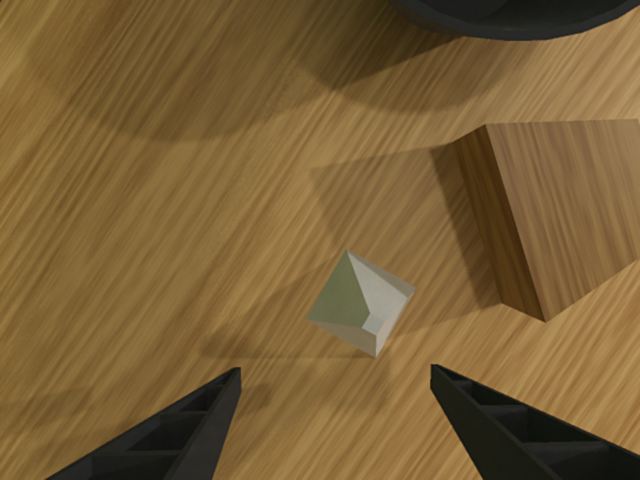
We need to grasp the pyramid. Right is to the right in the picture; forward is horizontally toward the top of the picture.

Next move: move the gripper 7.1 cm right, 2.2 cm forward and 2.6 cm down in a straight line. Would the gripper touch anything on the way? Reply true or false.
true
